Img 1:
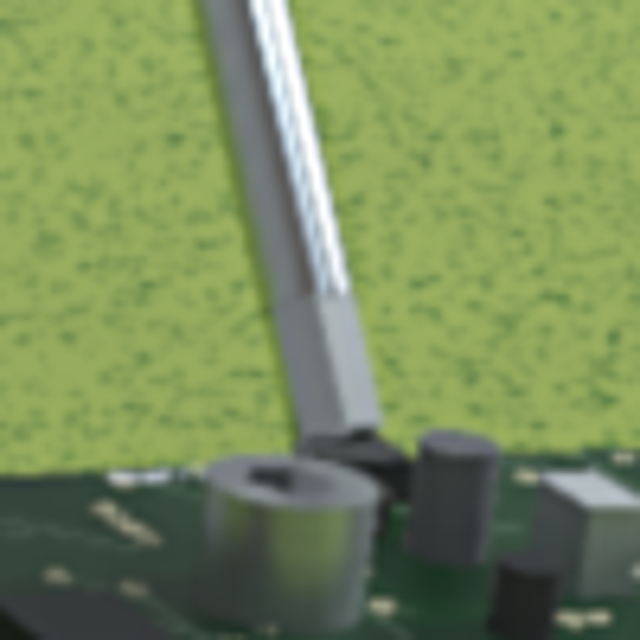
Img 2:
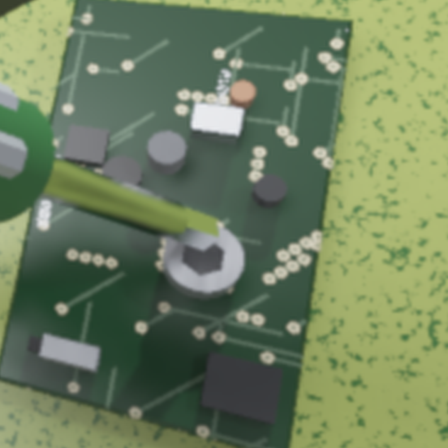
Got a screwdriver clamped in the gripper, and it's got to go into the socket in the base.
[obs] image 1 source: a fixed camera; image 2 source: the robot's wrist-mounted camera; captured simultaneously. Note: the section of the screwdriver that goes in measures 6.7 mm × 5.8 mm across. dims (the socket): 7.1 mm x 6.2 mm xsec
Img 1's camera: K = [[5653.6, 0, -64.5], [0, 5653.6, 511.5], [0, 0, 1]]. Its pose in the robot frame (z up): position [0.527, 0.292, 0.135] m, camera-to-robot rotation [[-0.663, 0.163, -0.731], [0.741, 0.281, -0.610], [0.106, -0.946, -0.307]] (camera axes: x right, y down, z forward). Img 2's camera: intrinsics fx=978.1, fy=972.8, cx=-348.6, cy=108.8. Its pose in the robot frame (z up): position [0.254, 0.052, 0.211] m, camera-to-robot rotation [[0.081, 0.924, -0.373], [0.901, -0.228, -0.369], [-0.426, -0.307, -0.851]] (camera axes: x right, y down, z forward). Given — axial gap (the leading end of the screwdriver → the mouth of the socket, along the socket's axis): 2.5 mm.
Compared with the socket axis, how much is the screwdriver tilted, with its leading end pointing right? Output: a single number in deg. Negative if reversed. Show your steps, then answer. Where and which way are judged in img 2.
Leading end at [202, 231]
50 mm back along its center line: [9, 163]
If it were straight, that would be at [223, 154]
The difference has a component of 211.1 px left
At about 7.96 px/mm, that's 211.1 / 7.96 = 26.5 mm
Its back end leans asin(26.5 / 50) = 32° that way, so its leading end points right
Answer: 32
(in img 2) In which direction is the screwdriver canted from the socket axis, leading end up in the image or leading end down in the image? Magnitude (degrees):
Down, 5°
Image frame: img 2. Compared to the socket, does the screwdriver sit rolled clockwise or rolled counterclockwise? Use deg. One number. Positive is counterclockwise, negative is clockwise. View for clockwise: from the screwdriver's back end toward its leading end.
14
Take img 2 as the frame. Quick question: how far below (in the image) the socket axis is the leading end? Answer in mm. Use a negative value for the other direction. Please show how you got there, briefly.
Leading end at [202, 231], socket at [203, 256]
Gap along the axis ≈ 2.5 mm
Pushed straight in, it lands at [202, 234]
Its miss has a component of 22.2 px up in the image
Scale that way ≈ 5.77 px/mm
Offset = 22.2 / 5.77 = 3.8 mm
Answer: -3.8
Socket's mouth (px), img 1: [291, 480]
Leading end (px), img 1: [339, 442]
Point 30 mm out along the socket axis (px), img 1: [346, 62]
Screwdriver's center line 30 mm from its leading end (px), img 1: [245, 33]
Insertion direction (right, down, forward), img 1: [-0.11, 0.95, 0.31]
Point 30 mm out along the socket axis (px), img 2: [214, 220]
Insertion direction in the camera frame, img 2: [0.43, 0.31, 0.85]
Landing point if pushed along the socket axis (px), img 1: [334, 475]
